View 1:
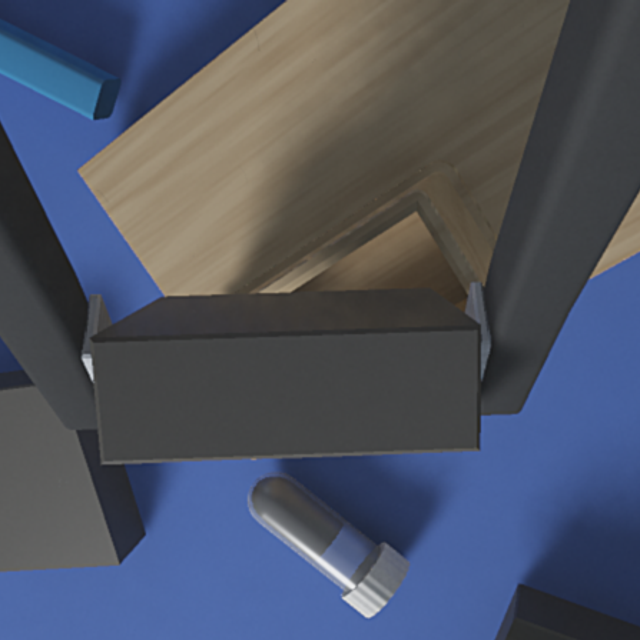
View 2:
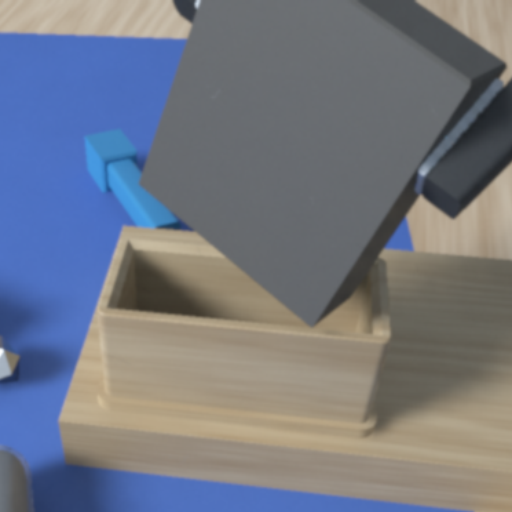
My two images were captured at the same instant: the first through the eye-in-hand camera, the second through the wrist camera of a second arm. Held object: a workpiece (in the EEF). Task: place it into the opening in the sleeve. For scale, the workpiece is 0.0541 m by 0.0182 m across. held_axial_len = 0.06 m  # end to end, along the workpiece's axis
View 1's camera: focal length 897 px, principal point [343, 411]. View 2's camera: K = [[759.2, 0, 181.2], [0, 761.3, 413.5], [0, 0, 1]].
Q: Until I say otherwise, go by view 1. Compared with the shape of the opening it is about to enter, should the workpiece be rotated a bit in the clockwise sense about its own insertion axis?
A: No
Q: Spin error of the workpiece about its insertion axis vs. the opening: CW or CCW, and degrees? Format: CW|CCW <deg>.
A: CW 32
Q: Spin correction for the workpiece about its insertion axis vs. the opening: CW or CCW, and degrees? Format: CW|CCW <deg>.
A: CCW 32
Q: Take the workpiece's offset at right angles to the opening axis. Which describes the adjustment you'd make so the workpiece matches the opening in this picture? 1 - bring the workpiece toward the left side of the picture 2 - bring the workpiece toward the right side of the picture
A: 2
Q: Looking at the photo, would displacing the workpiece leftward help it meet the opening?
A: No
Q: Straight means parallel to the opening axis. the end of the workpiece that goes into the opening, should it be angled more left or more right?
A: right
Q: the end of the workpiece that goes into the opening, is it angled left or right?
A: left
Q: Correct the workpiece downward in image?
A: Yes
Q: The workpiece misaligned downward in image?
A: No
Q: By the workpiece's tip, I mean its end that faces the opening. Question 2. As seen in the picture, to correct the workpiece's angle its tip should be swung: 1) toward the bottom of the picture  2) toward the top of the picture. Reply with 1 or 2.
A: 2
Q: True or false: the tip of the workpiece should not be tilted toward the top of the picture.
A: False
